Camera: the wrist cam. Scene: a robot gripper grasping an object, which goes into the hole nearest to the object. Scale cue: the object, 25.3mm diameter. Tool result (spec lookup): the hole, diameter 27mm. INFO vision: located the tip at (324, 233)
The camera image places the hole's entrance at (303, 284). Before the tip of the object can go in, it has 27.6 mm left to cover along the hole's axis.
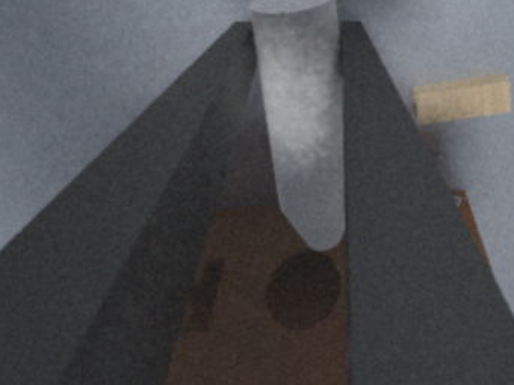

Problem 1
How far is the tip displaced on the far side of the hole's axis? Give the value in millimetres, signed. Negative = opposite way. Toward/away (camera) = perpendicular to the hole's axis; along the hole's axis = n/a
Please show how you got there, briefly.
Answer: Tip at (324, 233), hole at (303, 284)
Gap along the axis ≈ 27.6 mm
Pushed straight in, it lands at (332, 294)
Its miss has a component of 18.2 px towards the camera
Scale that way ≈ 3.06 px/mm
Offset = 18.2 / 3.06 = 5.9 mm
Answer: -5.9

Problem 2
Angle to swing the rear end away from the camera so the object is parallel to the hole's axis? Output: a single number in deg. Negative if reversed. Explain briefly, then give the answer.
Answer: Tip at (324, 233)
50 mm back along its center line: (304, 91)
If it were straight, that would be at (305, 103)
The difference has a component of 12.7 px away from the camera
At about 2.09 px/mm, that's 12.7 / 2.09 = 6.1 mm
Its rear end leans asin(6.1 / 50) = 7° that way, so its tip points towards the camera
Answer: -7

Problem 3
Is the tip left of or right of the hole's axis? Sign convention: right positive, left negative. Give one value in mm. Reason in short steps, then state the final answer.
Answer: Tip at (324, 233), hole at (303, 284)
Gap along the axis ≈ 27.6 mm
Pushed straight in, it lands at (332, 294)
Its miss has a component of 27.6 px right
Scale that way ≈ 2.94 px/mm
Offset = 27.6 / 2.94 = 9.4 mm
Answer: 9.4

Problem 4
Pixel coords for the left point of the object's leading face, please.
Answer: (305, 238)

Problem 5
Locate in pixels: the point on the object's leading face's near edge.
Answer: (327, 249)

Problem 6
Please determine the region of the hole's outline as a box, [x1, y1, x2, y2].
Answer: [265, 246, 340, 329]

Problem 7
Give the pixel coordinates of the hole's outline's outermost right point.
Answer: (340, 273)

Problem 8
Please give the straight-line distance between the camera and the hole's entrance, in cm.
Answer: 19.2 cm

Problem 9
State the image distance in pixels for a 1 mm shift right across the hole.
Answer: 2.9

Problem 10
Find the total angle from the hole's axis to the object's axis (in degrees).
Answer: 7 degrees
